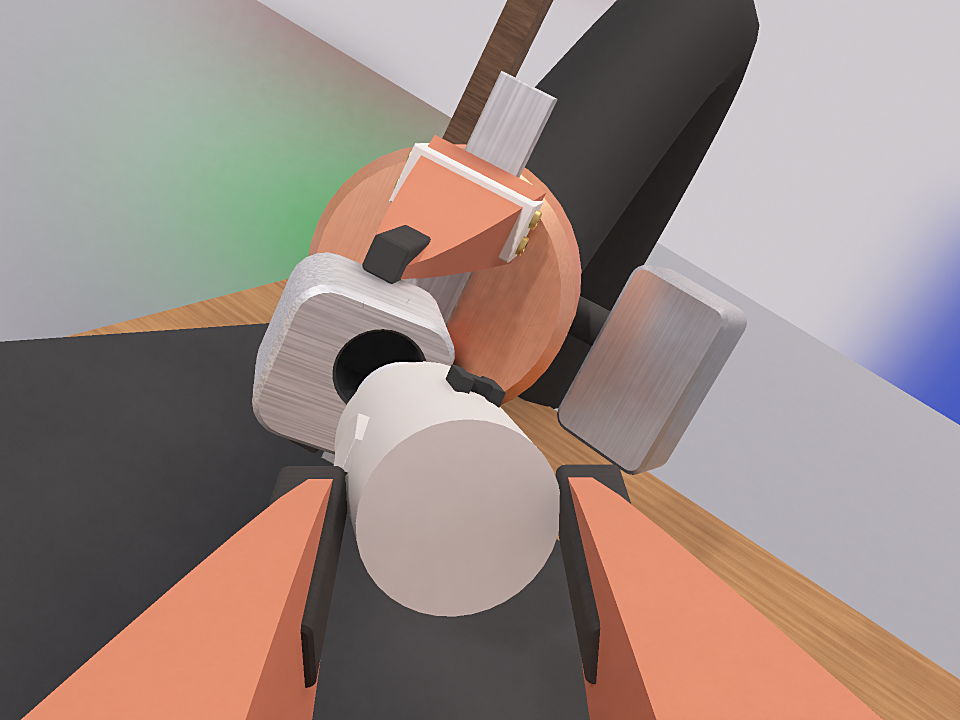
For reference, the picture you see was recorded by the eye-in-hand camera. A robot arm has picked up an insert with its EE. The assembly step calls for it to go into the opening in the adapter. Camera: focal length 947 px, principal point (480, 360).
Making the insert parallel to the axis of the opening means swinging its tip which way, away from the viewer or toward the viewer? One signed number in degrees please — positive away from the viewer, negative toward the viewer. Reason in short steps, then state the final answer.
Tip at (400, 408)
30 mm back along its center line: (432, 467)
If it were straight, that would be at (421, 499)
The difference has a component of 27.2 px toward the viewer
At about 6.02 px/mm, that's 27.2 / 6.02 = 4.5 mm
Its back end leans asin(4.5 / 30) = 9° that way, so its tip points away from the viewer
Final answer: -9

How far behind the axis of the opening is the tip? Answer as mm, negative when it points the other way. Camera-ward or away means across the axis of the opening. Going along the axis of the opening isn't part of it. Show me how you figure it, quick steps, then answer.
Tip at (400, 408), opening at (380, 373)
Gap along the axis ≈ 25.2 mm
Pushed straight in, it lands at (388, 353)
Its miss has a component of 18.5 px toward the viewer
Scale that way ≈ 4.65 px/mm
Offset = 18.5 / 4.65 = 4.0 mm
Final answer: -4.0

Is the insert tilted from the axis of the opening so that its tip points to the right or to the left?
Left

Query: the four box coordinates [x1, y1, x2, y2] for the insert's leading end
[353, 363, 446, 453]

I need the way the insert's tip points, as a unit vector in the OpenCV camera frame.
[-0.23, -0.23, 0.95]

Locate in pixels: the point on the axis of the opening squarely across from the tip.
(391, 431)
